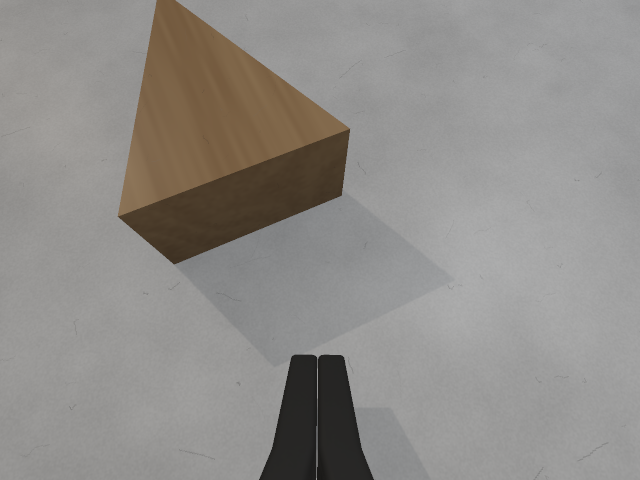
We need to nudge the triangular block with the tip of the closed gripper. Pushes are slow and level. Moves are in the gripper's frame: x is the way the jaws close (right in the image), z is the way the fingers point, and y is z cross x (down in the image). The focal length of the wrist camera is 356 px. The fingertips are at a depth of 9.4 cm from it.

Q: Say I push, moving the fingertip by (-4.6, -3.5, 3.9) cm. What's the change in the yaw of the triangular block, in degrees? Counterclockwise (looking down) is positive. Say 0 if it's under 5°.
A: -34
